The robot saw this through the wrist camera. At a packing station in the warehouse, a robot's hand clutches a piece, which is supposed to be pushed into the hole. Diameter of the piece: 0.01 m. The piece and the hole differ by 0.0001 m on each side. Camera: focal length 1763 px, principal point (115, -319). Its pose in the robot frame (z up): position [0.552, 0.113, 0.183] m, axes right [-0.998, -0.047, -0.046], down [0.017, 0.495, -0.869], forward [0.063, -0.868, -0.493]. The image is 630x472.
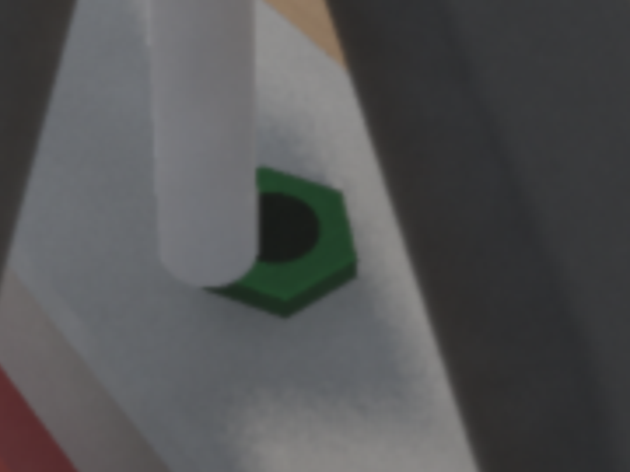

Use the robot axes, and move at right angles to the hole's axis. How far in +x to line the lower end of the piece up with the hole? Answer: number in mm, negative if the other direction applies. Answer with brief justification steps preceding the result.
Move right ≈ 6.9 mm, along [-1.00, 0.00, 0.00]
Move away from the camera ≈ 9.8 mm, along [0.00, -1.00, 0.00]
x: 6.9 × -1.0 + 9.8 × 0.0 = -6.9 mm
Answer: -6.9
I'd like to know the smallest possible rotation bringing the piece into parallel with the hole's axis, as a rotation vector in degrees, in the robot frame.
[0, 0, 0]
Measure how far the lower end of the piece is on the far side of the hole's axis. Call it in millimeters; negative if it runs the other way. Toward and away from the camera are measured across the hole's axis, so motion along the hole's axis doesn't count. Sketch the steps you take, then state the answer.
Lower end at (207, 248), hole at (273, 227)
Gap along the axis ≈ 7.3 mm
Pushed straight in, it lands at (209, 298)
Its miss has a component of 71.6 px toward the camera
Scale that way ≈ 7.33 px/mm
Offset = 71.6 / 7.33 = 9.8 mm
Answer: -9.8
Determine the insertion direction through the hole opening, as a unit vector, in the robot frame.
[0.00, 0.00, -1.00]
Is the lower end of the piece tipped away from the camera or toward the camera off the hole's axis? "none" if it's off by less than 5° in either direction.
none
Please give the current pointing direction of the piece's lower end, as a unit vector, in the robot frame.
[0.00, 0.00, -1.00]
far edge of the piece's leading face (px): (208, 211)
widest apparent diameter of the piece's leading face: 97 px
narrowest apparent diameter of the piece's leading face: 75 px
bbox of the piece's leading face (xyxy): [159, 211, 256, 286]
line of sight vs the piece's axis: 43°
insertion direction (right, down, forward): [0.05, 0.87, 0.49]
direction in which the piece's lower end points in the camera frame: [0.05, 0.87, 0.49]
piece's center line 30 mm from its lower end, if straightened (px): (201, 21)
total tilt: 0°
